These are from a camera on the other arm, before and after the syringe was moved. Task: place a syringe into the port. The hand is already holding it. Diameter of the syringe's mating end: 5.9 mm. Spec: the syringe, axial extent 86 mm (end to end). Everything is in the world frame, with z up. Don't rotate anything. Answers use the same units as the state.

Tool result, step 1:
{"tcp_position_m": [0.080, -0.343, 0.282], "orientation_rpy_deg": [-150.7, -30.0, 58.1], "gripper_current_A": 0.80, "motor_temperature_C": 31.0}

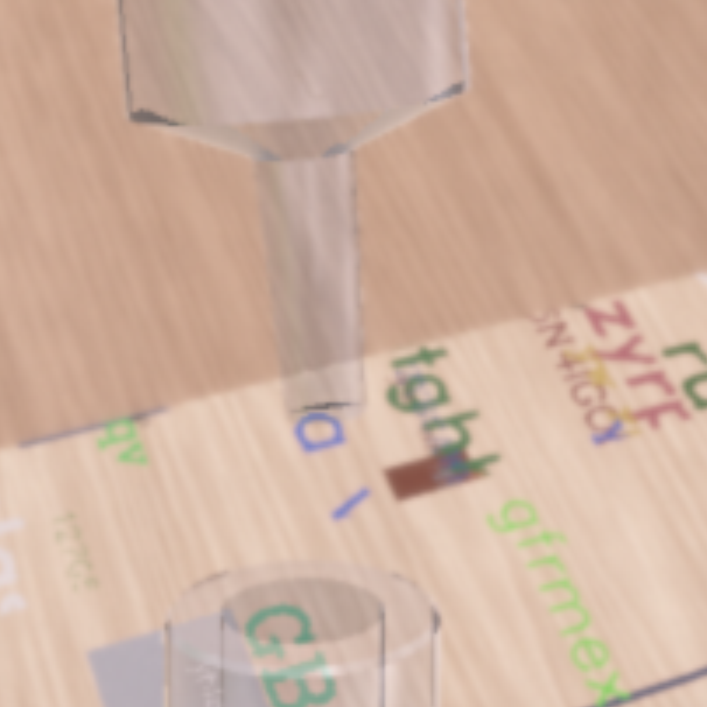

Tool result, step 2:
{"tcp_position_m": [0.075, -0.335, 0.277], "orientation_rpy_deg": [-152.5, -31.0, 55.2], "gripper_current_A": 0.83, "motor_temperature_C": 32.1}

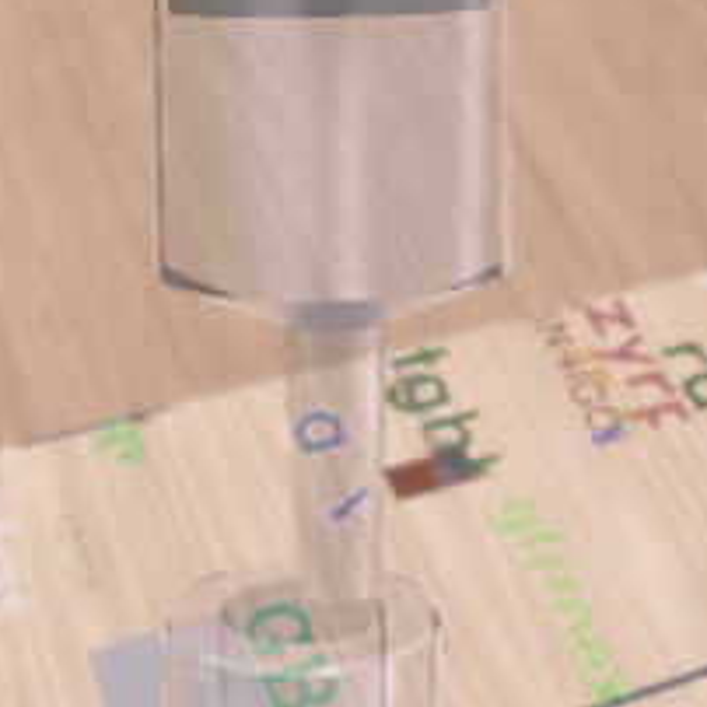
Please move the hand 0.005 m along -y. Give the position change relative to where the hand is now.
[0.000, -0.005, 0.000]
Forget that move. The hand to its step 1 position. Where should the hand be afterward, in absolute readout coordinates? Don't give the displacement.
[0.080, -0.343, 0.282]
